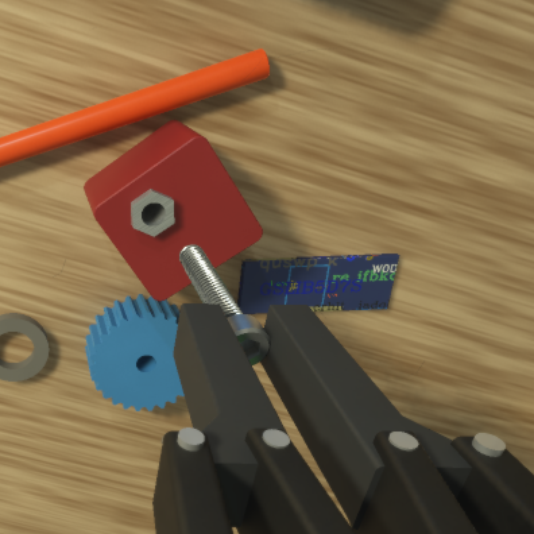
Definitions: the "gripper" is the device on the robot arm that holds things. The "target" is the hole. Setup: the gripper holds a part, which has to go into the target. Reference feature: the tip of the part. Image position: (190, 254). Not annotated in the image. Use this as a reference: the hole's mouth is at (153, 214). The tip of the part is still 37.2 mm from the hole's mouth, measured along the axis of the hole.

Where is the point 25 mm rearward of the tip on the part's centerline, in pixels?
(213, 293)
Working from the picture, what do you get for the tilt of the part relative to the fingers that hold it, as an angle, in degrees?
2
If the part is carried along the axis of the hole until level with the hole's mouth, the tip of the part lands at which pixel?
(166, 221)
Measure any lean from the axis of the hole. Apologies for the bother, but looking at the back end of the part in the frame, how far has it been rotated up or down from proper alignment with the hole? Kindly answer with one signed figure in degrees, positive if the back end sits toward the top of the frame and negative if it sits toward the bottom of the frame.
-7°
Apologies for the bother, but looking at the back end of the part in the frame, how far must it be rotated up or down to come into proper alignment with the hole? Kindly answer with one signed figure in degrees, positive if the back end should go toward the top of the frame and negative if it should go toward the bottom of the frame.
+7°
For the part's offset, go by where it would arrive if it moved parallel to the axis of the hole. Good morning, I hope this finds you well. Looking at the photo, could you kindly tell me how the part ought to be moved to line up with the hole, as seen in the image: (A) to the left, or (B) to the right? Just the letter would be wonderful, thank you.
A
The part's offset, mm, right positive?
5 mm
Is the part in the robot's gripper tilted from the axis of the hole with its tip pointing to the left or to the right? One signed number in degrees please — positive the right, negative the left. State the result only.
-2
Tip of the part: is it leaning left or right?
Left.
